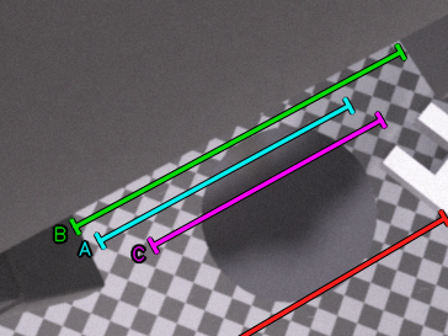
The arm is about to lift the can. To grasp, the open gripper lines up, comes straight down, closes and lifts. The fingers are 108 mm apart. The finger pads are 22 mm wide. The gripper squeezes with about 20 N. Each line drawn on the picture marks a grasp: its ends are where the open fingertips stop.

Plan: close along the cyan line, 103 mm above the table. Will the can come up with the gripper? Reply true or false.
false
